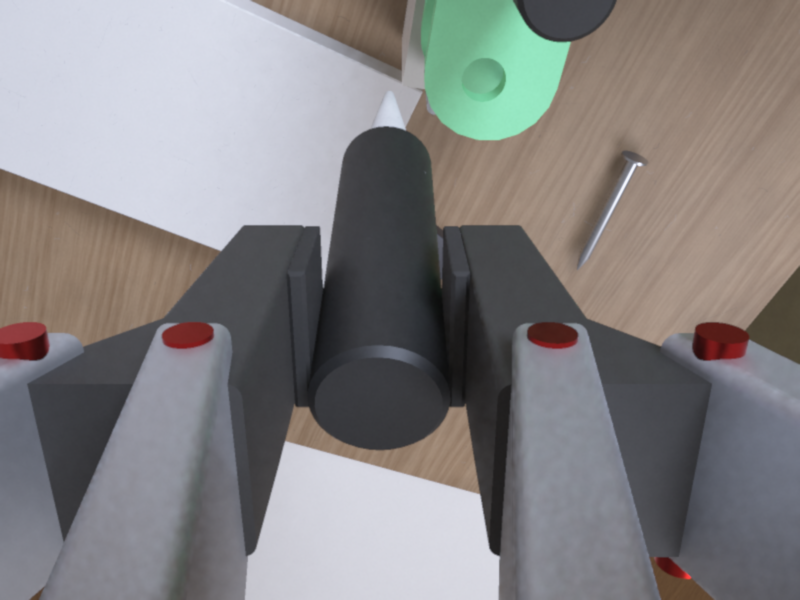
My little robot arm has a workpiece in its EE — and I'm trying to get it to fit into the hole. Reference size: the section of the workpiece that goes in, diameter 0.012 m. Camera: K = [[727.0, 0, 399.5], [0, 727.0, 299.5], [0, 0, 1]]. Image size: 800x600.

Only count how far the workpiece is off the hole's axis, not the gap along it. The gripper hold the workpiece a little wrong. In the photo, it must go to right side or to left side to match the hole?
Right side
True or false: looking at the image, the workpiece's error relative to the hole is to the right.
False
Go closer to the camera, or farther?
Farther.
